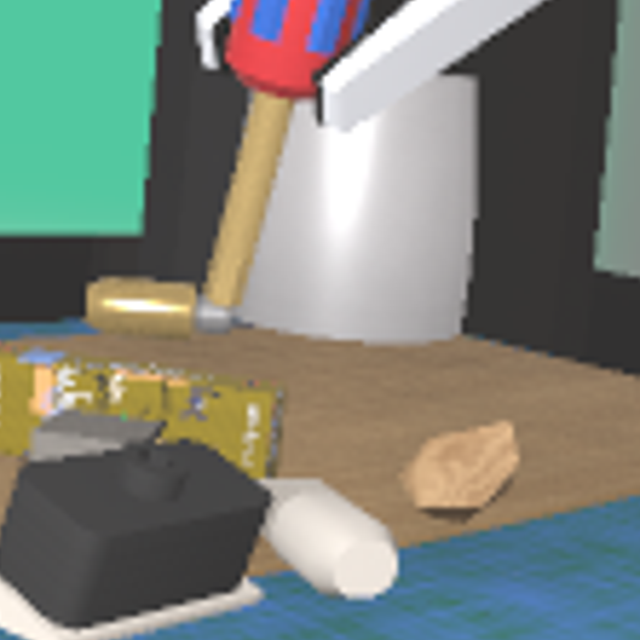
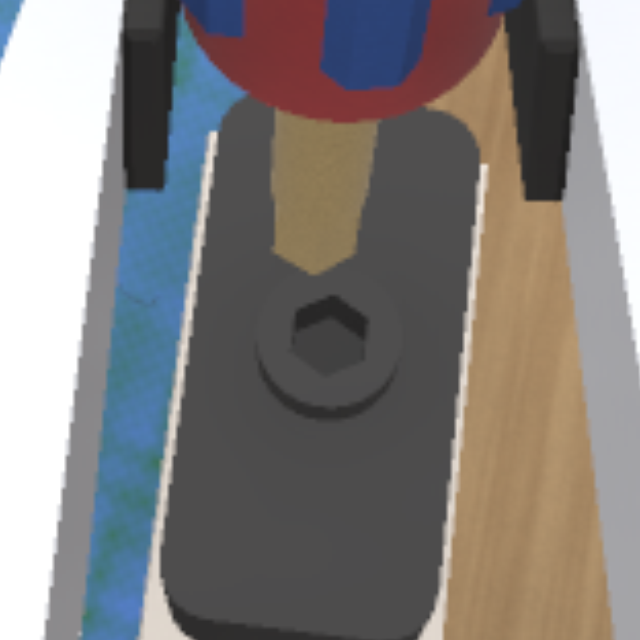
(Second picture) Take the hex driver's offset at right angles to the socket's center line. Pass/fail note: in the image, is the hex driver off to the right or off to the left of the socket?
Off to the left
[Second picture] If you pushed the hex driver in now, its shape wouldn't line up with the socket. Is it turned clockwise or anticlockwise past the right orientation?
It's turned anticlockwise past it.
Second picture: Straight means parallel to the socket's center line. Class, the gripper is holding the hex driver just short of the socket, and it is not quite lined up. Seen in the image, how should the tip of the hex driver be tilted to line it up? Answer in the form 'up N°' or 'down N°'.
up 5°
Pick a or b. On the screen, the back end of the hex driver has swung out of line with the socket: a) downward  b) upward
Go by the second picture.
b
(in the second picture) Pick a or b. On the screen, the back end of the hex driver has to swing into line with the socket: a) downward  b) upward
a
